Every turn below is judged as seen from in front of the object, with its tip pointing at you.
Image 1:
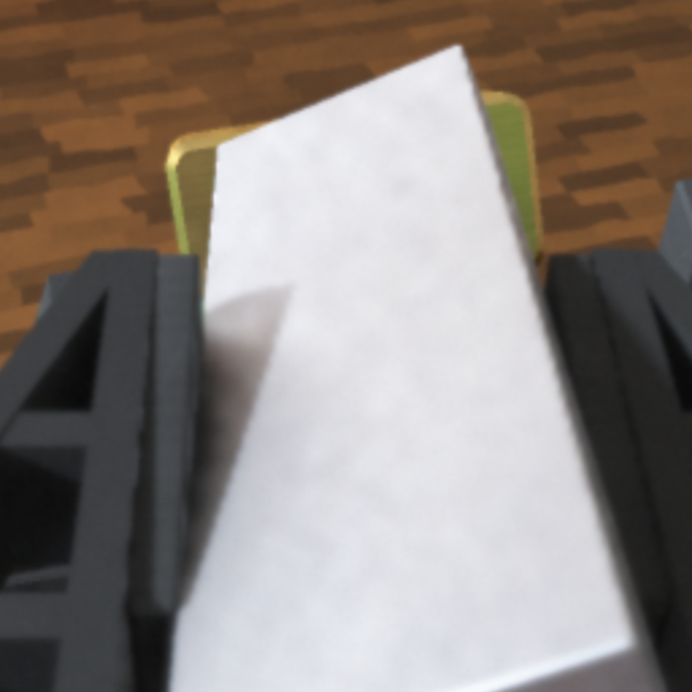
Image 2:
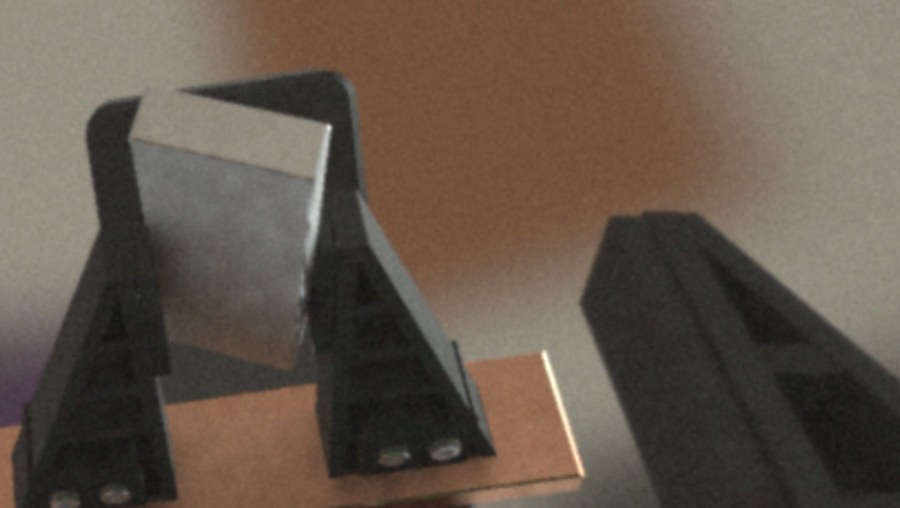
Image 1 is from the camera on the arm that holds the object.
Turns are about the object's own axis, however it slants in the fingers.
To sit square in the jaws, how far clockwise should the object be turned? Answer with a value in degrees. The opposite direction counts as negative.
-24

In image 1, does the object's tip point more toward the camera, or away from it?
Away
